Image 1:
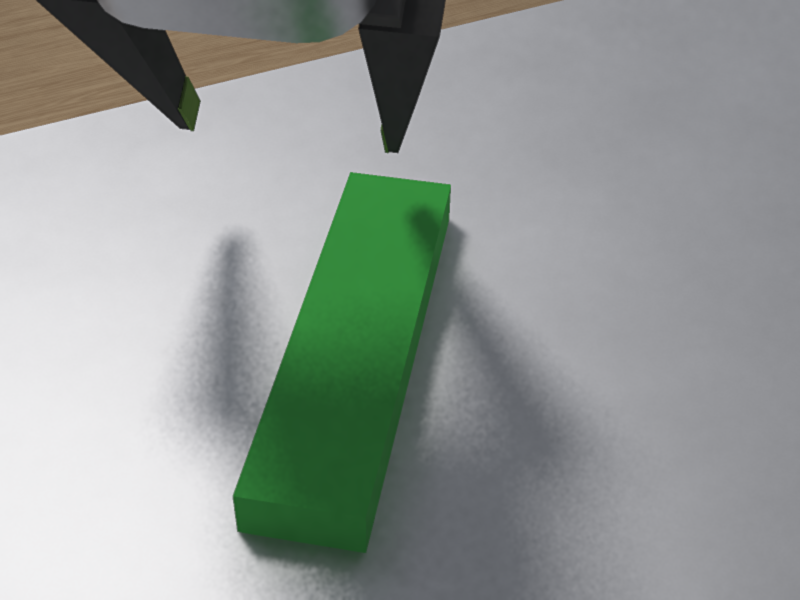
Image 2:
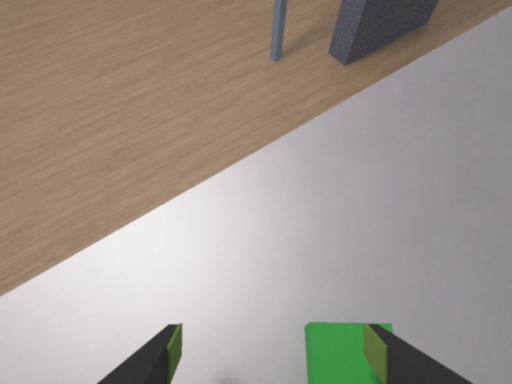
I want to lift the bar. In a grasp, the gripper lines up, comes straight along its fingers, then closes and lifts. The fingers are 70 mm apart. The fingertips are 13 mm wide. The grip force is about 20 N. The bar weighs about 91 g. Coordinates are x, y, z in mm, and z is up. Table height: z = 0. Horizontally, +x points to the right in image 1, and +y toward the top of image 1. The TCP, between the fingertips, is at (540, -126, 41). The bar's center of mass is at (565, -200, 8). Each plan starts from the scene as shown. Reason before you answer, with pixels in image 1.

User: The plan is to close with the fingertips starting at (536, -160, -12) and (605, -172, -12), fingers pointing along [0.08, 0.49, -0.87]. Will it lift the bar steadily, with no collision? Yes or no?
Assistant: Open fingertips: (282, 300) and (470, 324)
Their height above the table: -12 mm
Way in: a finger hits the table at (468, 326).
Answer: No

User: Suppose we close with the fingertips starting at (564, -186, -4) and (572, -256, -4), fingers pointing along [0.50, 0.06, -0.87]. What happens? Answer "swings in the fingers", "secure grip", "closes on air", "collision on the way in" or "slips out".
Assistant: Open fingertips: (355, 333) and (374, 493)
Their height above the table: -4 mm
Way in: a finger hits the bar at (311, 456).
Answer: collision on the way in

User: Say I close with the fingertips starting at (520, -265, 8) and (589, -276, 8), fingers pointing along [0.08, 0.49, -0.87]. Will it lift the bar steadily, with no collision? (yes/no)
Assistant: Open fingertips: (196, 492) and (432, 527)
Their height above the table: 8 mm
Way in: clear.
The fingers overlap it by 11 mm from their tips.
Width at the pads: 38 mm
Once gripped, the pads press on it head-on.
Weight: about 91 g
Center of mass: (357, 337)
The pads can hold that.
Answer: yes

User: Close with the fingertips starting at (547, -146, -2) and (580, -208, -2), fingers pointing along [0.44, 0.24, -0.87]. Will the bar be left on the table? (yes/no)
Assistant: Open fingertips: (311, 254) and (401, 375)
Their height above the table: -2 mm
Way in: a finger hits the bar at (355, 355).
Answer: yes

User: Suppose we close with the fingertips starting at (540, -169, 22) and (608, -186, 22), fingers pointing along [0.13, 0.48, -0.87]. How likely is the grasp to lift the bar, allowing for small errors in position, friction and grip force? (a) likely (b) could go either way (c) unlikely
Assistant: Open fingertips: (285, 243) and (485, 279)
Their height above the table: 22 mm
Way in: clear.
Between the pads: nothing. They close 3 mm short of it.
Answer: c
